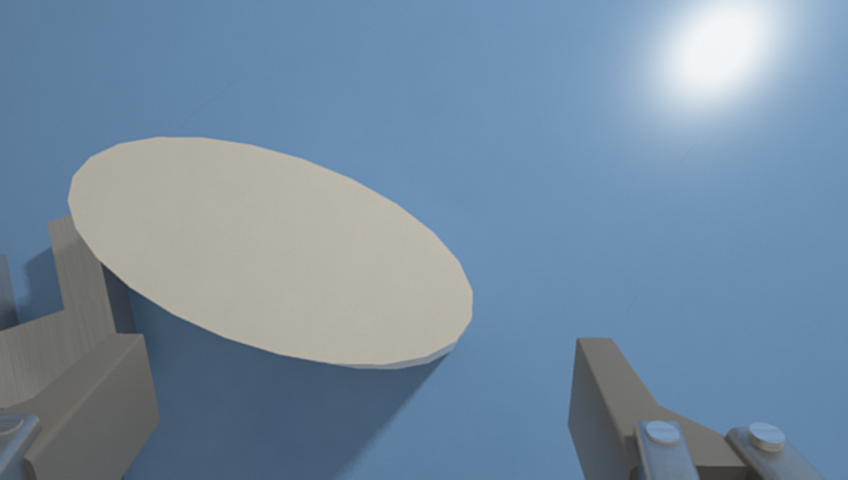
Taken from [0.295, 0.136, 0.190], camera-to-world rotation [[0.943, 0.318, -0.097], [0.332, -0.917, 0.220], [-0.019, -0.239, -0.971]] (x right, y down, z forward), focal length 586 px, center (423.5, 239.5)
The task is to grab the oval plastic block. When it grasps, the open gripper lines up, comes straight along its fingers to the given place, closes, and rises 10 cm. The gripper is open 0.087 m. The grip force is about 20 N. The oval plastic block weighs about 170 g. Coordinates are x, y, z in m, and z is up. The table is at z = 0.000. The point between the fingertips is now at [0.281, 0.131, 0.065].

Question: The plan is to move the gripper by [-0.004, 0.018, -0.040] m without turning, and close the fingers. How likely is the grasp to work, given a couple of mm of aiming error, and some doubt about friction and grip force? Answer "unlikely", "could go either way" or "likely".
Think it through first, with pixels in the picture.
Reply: Open fingertips: [234, 312] and [544, 314]
Their height above the table: 0.026 m
Way in: a finger hits the oval plastic block at [207, 328].
Answer: unlikely

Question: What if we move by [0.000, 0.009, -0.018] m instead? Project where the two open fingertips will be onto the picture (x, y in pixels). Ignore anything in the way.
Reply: [203, 345] and [564, 348]

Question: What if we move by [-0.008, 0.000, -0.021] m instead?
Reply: [161, 368] and [519, 371]
